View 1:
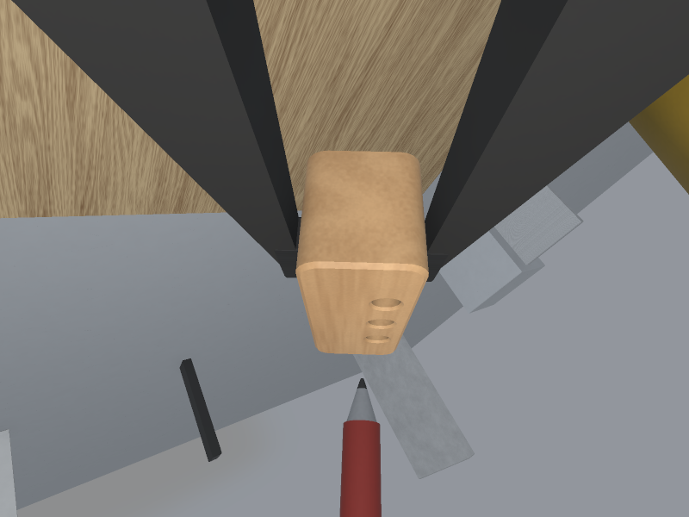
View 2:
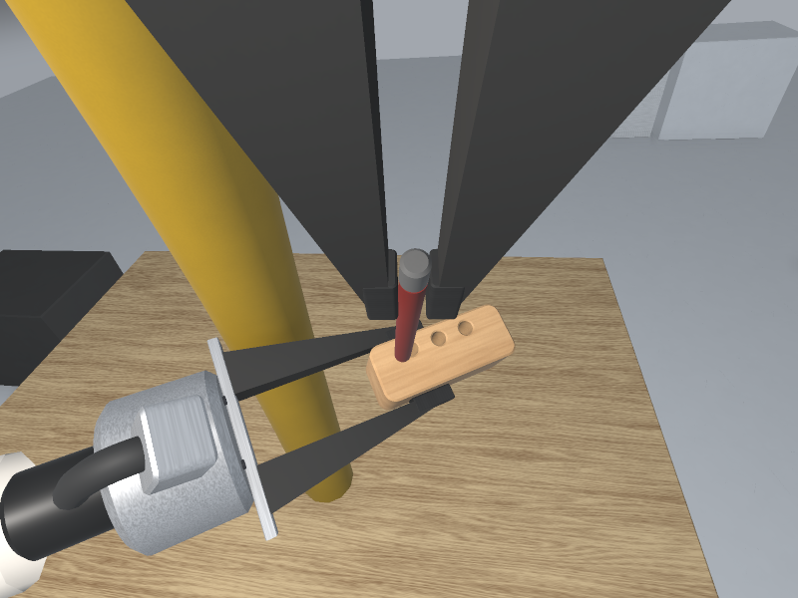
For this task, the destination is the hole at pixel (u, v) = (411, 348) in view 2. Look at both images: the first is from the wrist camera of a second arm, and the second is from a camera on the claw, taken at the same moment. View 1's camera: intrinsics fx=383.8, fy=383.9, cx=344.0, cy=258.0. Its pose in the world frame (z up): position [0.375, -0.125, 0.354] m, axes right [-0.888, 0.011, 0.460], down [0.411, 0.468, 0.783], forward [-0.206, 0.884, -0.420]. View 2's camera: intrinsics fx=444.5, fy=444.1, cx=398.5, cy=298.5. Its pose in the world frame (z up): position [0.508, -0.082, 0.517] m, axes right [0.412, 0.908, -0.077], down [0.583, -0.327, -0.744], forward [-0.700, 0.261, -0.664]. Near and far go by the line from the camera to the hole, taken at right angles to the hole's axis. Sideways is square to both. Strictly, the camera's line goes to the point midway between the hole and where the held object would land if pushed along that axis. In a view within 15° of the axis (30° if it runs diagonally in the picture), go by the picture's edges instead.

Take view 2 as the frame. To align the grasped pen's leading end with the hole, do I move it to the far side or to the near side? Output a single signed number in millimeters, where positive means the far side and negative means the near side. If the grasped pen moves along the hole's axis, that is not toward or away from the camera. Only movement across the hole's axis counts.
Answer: 14.8
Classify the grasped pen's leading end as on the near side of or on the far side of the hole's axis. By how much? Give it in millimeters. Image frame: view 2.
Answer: 14.8 mm to the near side
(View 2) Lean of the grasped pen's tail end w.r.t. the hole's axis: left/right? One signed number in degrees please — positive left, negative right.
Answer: 4.0
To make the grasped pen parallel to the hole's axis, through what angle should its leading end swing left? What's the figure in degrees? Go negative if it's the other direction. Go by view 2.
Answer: 4.0
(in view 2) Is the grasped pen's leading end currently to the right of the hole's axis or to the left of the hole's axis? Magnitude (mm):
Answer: 1.8 mm left
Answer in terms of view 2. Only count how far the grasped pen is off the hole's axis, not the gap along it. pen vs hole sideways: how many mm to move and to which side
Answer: 1.8 mm, right
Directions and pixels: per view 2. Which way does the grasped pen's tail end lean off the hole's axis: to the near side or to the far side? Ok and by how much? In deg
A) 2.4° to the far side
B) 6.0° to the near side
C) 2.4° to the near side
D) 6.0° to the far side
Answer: B
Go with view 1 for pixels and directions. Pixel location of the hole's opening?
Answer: (386, 304)
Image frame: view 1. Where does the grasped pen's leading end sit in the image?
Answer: (362, 378)
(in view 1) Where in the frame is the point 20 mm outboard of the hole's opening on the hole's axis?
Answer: (387, 373)
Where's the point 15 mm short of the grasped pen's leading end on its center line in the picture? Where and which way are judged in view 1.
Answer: (361, 447)
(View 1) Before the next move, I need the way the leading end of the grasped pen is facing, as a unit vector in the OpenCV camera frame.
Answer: [0.04, -0.82, 0.57]
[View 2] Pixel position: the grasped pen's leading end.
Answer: (402, 357)
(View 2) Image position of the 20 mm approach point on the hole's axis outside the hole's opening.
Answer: (417, 338)
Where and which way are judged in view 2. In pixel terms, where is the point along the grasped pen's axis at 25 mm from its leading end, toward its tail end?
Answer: (403, 347)
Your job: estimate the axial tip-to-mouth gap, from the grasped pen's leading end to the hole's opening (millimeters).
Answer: 24.0
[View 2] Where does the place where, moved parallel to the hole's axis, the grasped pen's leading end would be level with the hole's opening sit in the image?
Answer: (396, 368)
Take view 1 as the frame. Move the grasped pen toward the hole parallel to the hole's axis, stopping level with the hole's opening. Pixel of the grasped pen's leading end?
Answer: (363, 286)
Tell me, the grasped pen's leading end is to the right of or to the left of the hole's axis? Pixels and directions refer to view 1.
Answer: Left
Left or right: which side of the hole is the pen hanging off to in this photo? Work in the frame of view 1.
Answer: left
